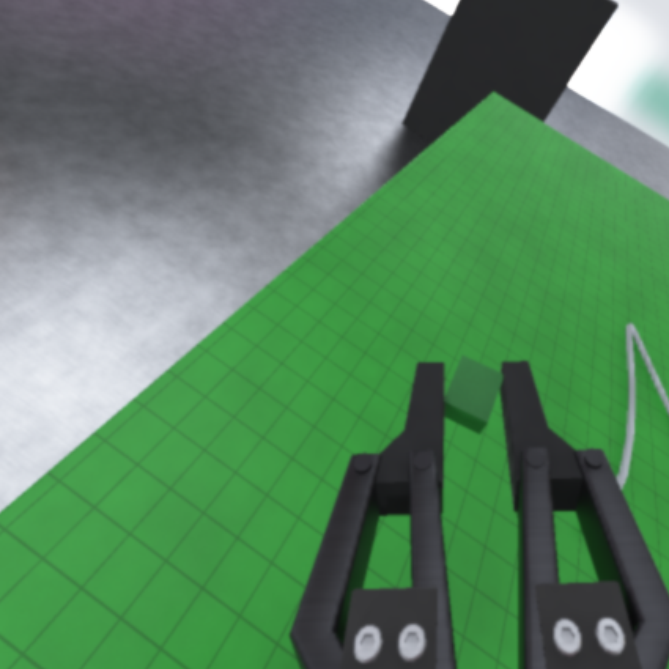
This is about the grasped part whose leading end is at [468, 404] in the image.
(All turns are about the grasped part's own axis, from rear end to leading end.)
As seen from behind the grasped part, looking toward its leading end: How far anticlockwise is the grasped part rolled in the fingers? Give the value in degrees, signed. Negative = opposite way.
-24
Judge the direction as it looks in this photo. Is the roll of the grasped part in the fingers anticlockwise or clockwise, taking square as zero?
clockwise
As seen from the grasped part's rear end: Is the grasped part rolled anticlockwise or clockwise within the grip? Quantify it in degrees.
24° clockwise
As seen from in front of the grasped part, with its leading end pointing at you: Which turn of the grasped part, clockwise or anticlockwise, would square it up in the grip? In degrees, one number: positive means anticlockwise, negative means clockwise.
-24
